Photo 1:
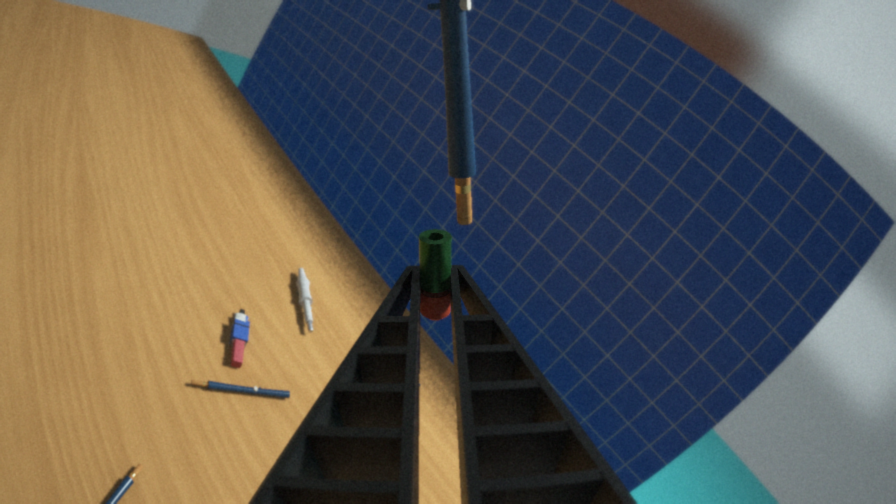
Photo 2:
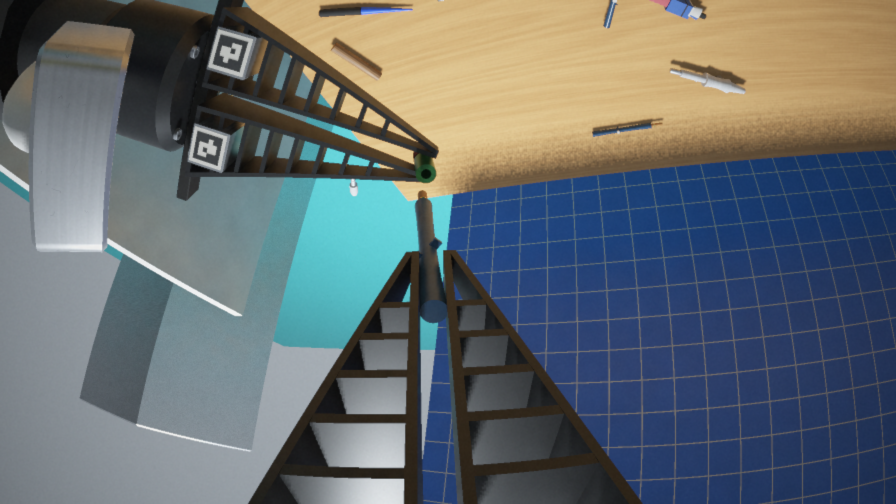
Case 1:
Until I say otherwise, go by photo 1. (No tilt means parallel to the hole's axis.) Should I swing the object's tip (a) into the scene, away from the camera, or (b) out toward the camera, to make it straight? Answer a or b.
b
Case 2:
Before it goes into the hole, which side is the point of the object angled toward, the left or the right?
It's angled toward the right.
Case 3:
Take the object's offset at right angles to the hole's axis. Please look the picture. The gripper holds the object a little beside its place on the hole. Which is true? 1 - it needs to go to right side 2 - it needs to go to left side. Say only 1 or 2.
2
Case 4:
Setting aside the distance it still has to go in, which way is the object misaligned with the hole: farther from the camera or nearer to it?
Farther
